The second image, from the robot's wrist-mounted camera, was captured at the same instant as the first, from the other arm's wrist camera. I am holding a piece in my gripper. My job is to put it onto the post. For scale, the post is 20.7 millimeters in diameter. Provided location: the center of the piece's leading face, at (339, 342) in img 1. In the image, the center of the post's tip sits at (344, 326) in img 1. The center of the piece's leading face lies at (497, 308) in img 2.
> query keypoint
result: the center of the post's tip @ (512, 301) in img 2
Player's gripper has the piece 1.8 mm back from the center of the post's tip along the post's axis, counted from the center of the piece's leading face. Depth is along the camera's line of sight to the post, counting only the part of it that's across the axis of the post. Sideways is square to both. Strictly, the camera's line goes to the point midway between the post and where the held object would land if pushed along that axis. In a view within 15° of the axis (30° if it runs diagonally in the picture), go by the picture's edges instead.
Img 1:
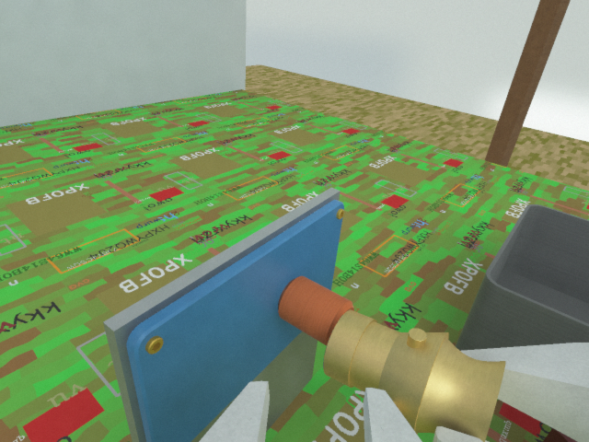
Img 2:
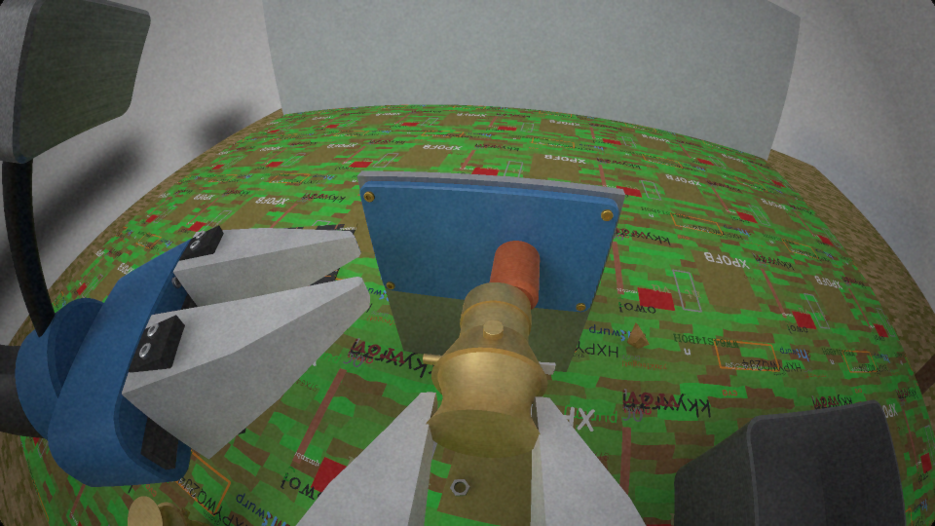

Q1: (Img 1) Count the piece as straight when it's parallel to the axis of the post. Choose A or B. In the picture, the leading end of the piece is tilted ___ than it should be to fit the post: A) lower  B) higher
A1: A
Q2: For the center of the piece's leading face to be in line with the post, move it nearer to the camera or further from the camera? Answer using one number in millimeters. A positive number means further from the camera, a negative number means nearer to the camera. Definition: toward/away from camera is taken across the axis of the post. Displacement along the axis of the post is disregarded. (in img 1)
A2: 1
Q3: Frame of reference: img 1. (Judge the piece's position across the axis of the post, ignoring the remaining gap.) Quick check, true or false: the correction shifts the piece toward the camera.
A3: False
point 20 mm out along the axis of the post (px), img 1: (389, 351)
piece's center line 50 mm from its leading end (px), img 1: (472, 402)
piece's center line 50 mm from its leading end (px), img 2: (484, 420)
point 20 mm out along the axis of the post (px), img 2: (507, 342)
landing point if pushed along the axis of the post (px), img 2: (497, 304)
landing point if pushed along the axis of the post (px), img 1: (335, 339)
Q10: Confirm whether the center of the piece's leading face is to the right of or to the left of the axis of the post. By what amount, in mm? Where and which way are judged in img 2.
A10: left, 6 mm
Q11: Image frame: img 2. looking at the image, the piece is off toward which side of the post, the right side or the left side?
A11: the left side
